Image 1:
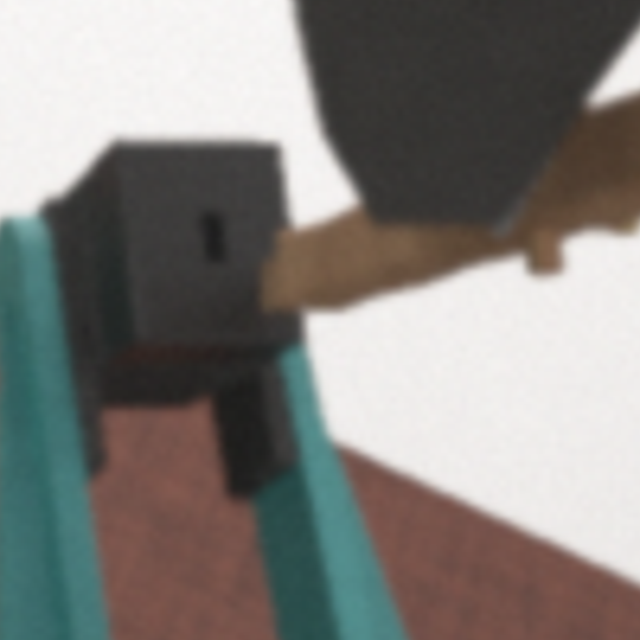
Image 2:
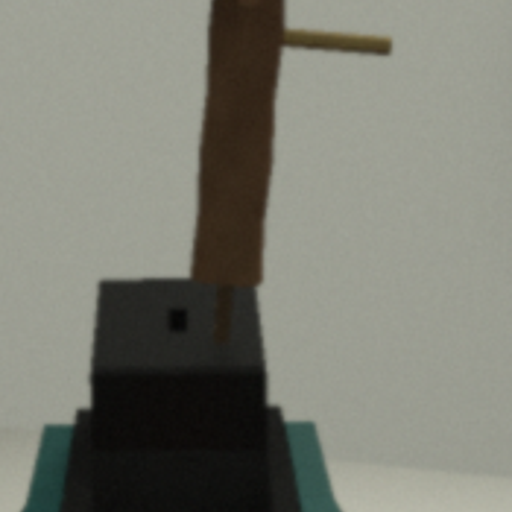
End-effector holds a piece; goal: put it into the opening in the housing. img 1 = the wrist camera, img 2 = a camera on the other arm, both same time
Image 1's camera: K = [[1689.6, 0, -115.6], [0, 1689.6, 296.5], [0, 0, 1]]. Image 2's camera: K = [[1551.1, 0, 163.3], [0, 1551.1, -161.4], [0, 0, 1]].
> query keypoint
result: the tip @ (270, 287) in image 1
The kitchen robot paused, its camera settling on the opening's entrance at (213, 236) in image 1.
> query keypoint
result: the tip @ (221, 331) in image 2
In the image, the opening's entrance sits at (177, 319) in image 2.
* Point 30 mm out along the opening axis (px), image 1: (418, 76)
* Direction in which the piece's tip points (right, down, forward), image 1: [-0.30, 0.18, 0.94]
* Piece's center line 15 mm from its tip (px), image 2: (235, 160)
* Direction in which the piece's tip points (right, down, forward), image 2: [-0.06, 0.96, 0.26]
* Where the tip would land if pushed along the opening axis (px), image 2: (221, 345)
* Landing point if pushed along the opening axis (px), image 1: (264, 292)

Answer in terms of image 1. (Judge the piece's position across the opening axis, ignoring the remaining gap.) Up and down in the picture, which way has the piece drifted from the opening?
Down

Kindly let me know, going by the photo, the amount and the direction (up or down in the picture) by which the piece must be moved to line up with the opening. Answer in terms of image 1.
Up, 4.1 mm

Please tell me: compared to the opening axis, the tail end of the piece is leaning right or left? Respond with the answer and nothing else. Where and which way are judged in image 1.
Right

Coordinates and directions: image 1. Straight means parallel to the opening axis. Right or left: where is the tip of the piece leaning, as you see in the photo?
left

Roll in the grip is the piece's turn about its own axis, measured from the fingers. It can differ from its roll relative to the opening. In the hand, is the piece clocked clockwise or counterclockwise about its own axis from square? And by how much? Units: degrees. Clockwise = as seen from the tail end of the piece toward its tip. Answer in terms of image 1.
Unclear from this view: probably between 20° clockwise and 13° counterclockwise. A closer look or another angle would help.

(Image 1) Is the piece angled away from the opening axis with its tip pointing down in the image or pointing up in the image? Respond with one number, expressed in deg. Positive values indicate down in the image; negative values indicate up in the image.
-5

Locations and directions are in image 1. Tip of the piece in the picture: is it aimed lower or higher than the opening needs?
higher

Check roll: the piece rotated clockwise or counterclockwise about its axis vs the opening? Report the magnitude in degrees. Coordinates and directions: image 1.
Can't tell exactly from this view: somewhere between 10° clockwise and 23° counterclockwise. I'd look again from closer, or from another side.

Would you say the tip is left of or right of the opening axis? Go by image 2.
Right

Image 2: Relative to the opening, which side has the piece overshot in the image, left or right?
Right

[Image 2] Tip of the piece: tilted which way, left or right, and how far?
4° to the left

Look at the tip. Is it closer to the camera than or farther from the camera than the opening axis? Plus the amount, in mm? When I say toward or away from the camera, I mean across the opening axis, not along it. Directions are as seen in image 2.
4.3 mm closer
